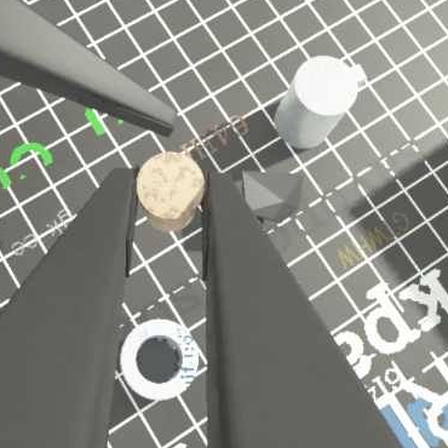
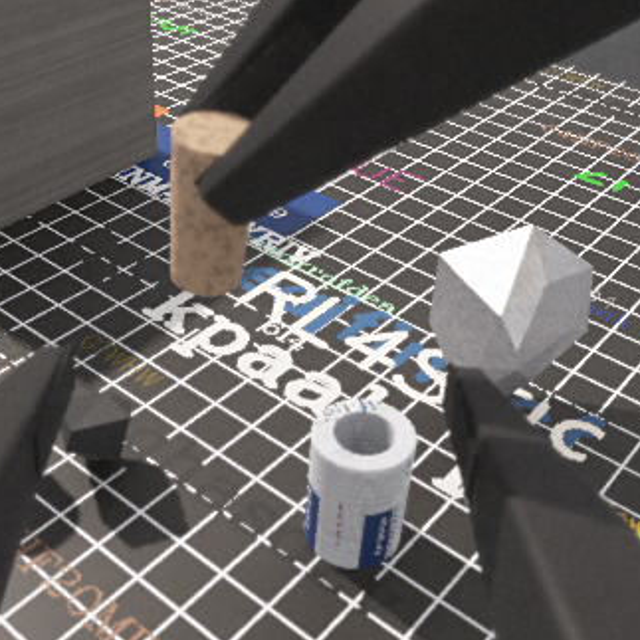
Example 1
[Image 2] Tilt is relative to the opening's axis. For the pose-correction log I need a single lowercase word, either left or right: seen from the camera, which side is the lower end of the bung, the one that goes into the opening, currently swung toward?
left

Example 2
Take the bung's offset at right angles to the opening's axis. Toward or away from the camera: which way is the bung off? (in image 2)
Toward the camera

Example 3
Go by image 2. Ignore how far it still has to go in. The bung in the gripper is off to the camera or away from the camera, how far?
To the camera, 11 mm.

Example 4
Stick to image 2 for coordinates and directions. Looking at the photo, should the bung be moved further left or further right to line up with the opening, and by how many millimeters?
Further right, 30 mm
